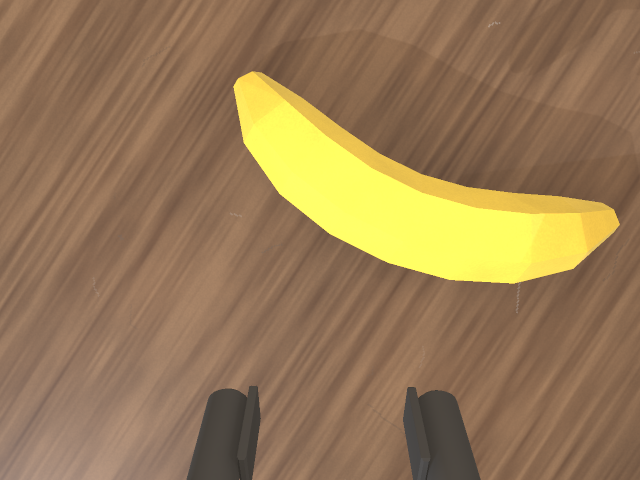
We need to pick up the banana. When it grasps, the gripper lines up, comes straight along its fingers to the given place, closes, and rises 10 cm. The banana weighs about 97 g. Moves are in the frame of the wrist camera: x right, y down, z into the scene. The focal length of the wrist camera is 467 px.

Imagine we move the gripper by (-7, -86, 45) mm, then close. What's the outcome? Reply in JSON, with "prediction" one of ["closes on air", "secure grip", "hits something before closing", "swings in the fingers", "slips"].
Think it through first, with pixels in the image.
Open fingertips: (254, 101) and (358, 102)
Their height above the table: 34 mm
Way in: clear.
Between the pads: nothing. They close 4 mm to the side of it.
Answer: {"prediction": "closes on air"}

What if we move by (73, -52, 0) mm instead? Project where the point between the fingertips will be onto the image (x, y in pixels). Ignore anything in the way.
(633, 185)

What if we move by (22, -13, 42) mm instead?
(395, 317)

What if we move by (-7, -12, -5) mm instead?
(301, 359)

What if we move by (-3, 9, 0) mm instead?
(319, 438)

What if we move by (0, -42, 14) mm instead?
(330, 228)
